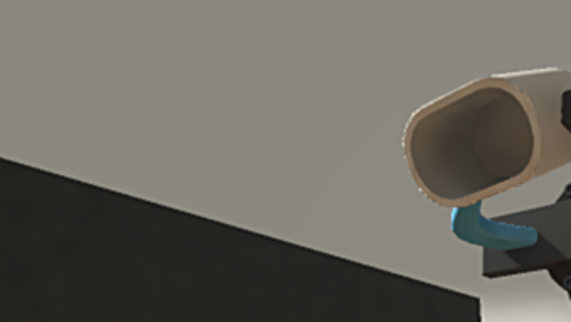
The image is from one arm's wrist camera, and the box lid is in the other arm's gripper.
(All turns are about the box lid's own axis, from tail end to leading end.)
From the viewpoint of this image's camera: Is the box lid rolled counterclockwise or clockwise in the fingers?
counterclockwise
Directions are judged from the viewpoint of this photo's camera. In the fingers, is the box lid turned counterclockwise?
yes
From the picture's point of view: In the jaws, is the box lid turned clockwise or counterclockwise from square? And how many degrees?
counterclockwise, 6.1°
